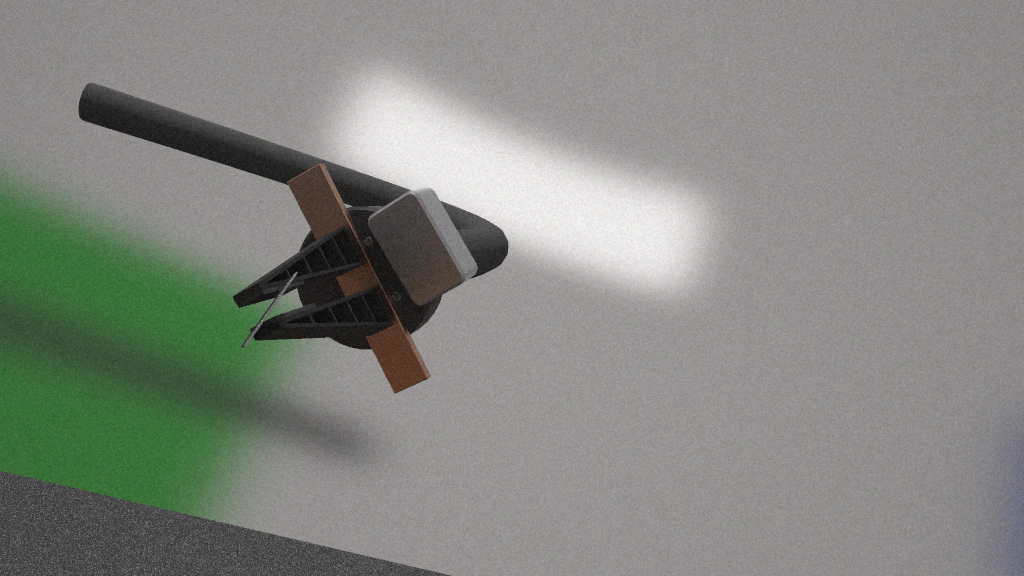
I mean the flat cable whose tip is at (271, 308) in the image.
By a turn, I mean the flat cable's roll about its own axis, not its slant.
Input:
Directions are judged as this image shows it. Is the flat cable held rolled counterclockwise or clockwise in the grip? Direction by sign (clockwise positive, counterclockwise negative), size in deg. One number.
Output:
-32
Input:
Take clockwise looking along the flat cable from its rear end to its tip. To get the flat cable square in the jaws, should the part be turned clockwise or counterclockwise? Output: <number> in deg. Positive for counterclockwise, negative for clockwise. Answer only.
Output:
32
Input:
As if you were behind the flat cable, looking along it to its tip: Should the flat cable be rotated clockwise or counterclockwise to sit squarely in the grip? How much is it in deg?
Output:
Counterclockwise, 32°
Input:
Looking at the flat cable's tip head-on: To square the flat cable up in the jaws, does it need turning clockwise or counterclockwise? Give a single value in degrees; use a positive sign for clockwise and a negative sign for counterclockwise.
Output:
32
